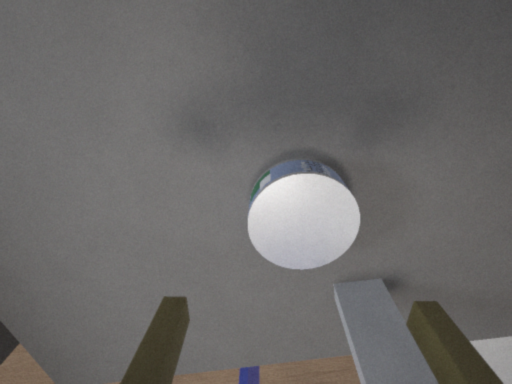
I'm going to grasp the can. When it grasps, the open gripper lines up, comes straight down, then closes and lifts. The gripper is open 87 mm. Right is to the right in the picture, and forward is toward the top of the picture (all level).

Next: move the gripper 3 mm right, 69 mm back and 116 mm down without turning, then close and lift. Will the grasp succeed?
No

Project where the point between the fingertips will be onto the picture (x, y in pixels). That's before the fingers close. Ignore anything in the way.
(280, 260)

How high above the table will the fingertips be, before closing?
19 mm
